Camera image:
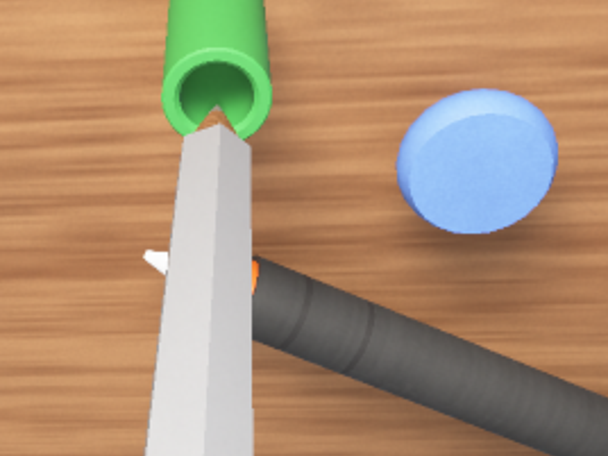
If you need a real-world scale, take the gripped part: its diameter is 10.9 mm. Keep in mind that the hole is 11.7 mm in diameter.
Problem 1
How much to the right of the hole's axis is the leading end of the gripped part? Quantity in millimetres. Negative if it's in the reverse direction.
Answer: 0.1
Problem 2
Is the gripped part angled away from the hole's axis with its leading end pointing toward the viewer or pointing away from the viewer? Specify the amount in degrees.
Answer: 6 deg away
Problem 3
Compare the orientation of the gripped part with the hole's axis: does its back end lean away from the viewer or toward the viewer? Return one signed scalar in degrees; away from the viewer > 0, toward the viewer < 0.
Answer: -6
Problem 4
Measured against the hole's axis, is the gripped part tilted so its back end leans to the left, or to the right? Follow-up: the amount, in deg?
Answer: 1 deg left
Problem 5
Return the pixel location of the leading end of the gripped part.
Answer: (217, 108)
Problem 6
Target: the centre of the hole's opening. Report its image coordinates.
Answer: (216, 99)
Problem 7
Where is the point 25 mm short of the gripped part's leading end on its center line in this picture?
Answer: (212, 178)
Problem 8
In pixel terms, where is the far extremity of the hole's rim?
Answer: (216, 132)
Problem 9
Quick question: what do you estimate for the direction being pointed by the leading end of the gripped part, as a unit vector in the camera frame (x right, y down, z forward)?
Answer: [0.08, -0.51, 0.86]
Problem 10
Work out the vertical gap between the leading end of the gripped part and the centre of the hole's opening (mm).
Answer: 1.5
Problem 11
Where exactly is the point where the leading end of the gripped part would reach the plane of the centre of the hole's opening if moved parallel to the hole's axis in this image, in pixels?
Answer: (217, 104)
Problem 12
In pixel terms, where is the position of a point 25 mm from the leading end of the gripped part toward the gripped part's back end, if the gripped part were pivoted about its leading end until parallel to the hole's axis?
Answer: (217, 195)
